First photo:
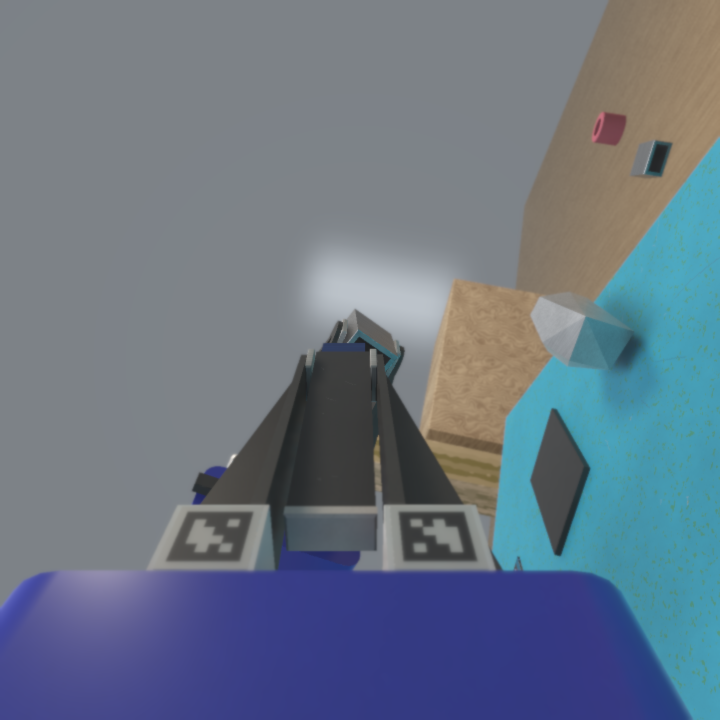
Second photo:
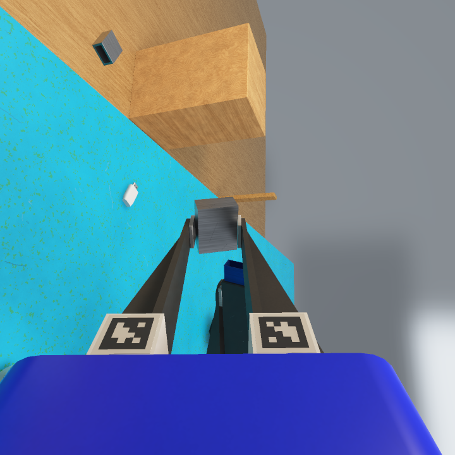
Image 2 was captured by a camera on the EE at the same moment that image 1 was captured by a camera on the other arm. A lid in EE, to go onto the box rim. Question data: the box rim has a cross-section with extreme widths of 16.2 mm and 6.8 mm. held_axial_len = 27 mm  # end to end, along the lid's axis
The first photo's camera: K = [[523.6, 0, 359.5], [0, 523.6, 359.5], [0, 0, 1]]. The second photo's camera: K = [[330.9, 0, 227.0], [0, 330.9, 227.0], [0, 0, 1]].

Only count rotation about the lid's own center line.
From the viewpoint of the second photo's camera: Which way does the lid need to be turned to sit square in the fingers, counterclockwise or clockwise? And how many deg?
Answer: clockwise, 13°

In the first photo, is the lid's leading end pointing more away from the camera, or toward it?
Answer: toward

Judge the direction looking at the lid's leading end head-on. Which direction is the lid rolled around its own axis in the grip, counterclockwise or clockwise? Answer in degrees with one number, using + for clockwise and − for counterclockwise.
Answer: +13

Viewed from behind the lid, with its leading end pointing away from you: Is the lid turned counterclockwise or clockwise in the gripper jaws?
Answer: counterclockwise

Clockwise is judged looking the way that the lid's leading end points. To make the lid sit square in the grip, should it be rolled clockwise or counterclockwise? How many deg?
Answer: clockwise, 13°
